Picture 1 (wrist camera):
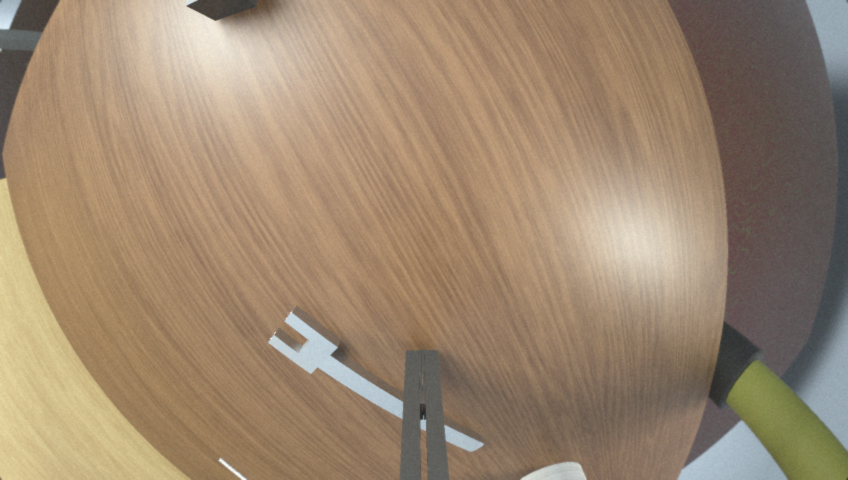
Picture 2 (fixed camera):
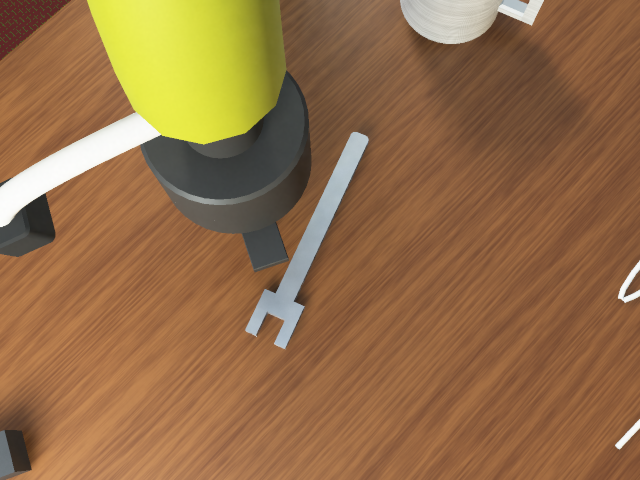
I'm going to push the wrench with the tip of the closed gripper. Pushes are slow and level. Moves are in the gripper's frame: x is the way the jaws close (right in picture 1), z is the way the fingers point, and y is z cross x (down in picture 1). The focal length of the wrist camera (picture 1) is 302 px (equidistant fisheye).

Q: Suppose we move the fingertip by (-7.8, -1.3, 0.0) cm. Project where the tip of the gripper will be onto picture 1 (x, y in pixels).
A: (287, 336)

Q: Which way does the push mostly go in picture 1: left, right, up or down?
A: left

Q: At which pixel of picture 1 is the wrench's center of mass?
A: (382, 394)

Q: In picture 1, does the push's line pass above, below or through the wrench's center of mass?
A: Above it

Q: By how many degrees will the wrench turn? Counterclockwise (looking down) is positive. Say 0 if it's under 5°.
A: 18
